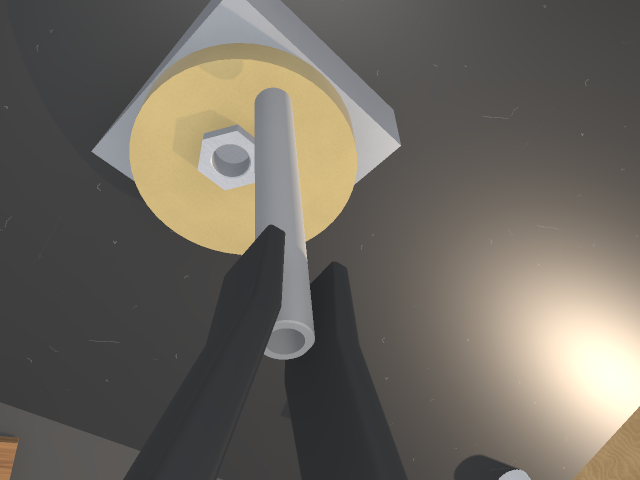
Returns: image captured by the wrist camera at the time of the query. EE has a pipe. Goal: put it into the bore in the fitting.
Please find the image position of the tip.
(273, 104)

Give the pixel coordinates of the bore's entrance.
(230, 161)

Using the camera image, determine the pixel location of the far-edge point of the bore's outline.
(229, 177)

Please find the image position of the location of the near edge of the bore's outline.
(232, 145)

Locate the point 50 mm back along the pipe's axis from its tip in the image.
(277, 189)

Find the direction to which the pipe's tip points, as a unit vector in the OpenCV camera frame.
[-0.08, -0.65, 0.76]

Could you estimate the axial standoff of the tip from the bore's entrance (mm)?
4.4 mm

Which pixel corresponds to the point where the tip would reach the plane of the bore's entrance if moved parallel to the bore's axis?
(273, 99)

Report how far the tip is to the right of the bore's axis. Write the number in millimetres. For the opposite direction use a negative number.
12.8

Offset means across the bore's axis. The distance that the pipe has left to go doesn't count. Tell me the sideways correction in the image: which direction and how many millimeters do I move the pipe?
Left, 12.8 mm

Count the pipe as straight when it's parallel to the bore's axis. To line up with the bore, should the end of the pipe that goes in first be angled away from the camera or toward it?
away

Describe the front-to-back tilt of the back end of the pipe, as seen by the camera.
Leaning away from the camera

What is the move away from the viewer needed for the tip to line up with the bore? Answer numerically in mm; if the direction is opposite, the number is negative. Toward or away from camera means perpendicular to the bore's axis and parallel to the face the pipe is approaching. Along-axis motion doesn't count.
27.6

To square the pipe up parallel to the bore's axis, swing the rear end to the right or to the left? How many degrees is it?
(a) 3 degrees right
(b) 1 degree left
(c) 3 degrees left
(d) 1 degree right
c

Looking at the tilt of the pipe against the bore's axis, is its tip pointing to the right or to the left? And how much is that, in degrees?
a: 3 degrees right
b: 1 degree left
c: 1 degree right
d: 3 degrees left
d

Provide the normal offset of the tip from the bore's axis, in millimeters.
30.4 mm
